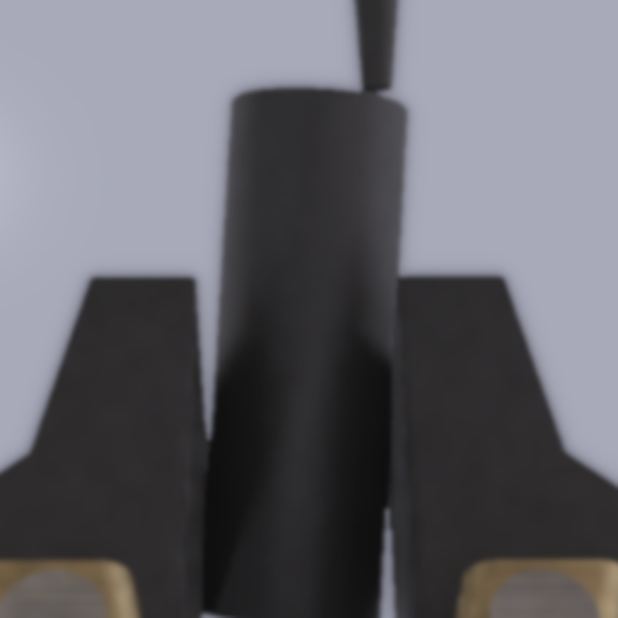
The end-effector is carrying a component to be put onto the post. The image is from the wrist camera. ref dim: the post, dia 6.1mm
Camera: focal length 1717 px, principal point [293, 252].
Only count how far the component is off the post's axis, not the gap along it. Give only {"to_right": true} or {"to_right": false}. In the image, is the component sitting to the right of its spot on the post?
{"to_right": false}
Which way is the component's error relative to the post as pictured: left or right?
Left
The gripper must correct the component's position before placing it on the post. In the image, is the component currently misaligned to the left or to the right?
To the left
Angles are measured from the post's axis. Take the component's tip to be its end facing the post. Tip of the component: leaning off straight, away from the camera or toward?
Toward
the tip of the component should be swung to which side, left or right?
left
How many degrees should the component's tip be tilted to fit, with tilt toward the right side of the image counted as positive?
-3.6°
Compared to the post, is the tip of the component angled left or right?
Right.
